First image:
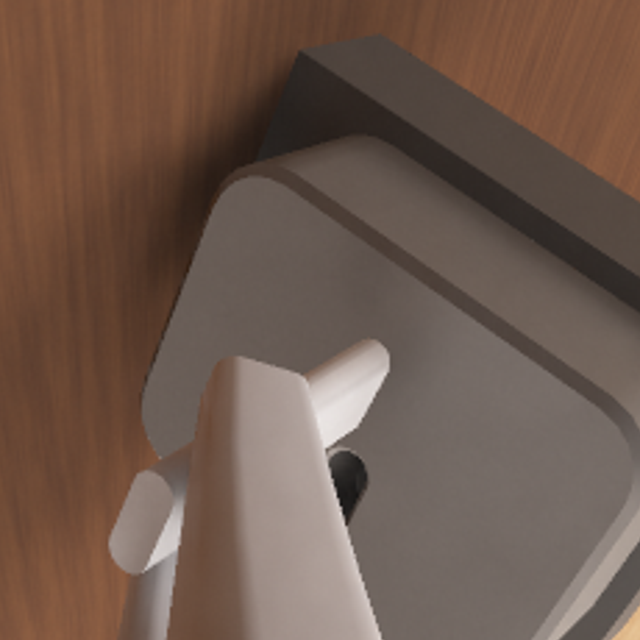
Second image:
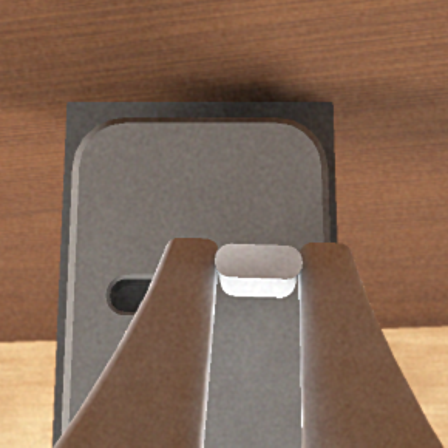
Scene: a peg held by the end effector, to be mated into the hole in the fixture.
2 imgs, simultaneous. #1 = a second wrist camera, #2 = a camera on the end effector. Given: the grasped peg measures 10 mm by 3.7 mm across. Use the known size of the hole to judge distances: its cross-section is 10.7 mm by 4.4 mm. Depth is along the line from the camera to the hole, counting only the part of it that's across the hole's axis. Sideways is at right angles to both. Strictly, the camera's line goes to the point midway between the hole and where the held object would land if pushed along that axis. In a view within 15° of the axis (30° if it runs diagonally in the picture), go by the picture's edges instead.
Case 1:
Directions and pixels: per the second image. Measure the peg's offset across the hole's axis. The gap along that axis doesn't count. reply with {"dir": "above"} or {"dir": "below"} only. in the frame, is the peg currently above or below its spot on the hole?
{"dir": "above"}
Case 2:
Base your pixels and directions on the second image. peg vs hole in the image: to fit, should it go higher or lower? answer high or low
low
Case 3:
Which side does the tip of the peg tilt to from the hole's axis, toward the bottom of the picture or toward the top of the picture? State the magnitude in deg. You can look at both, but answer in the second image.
1.5 deg up
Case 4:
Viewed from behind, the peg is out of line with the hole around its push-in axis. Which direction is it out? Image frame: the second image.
Clockwise
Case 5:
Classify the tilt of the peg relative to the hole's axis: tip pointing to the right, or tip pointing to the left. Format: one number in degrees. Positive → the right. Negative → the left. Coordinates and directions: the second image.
2.5
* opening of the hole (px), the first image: [332, 497]
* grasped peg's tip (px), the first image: [357, 385]
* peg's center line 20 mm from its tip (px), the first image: [227, 468]
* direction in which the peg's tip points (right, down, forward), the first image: [0.57, -0.40, 0.71]
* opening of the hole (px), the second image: [148, 294]
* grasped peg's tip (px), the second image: [257, 282]
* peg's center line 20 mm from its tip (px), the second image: [258, 269]
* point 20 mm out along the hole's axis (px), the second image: [143, 279]
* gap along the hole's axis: 4.7 mm
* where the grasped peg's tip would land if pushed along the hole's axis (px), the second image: [256, 285]
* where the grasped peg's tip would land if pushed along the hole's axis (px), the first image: [383, 371]
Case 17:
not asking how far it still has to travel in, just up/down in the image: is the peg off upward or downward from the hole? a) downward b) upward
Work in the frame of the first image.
b
